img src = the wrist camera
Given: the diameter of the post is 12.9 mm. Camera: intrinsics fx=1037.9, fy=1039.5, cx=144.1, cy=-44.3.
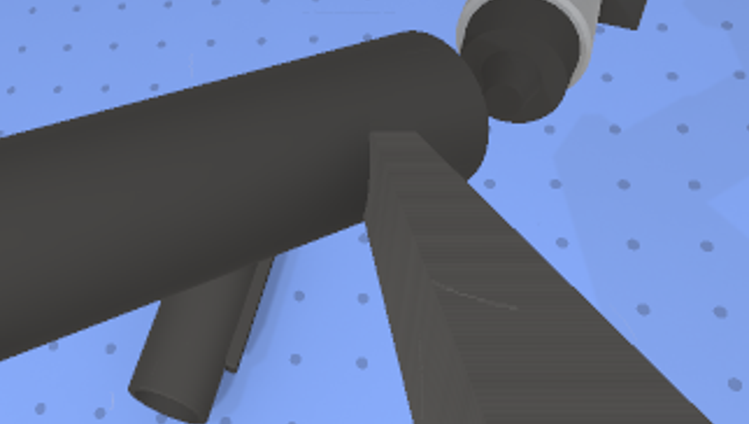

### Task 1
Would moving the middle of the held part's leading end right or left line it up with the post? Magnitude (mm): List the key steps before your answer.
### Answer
Leading end at (426, 108), post at (503, 100)
Gap along the axis ≈ 4.5 mm
Pushed straight on, it lands at (435, 88)
Its miss has a component of 67.7 px left
Scale that way ≈ 9.85 px/mm
Offset = 67.7 / 9.85 = 6.9 mm
Answer: 6.9 mm right
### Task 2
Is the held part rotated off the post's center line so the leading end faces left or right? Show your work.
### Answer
Leading end at (426, 108)
30 mm back along its center line: (192, 183)
If it were straight, that would be at (348, 285)
The difference has a component of 188.9 px left
At about 11.83 px/mm, that's 188.9 / 11.83 = 16.0 mm
Its rear end leans asin(16.0 / 30) = 32° that way, so its leading end points right
Answer: Right
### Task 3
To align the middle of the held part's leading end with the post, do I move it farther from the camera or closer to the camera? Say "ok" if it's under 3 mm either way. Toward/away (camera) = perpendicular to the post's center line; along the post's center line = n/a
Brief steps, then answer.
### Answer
Leading end at (426, 108), post at (503, 100)
Gap along the axis ≈ 4.5 mm
Pushed straight on, it lands at (435, 88)
Its miss has a component of 13.2 px farther from the camera
Scale that way ≈ 8.08 px/mm
Offset = 13.2 / 8.08 = 1.6 mm
Answer: ok
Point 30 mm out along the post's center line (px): (448, 274)
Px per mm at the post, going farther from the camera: 8.2
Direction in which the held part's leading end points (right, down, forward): [0.85, -0.15, 0.51]
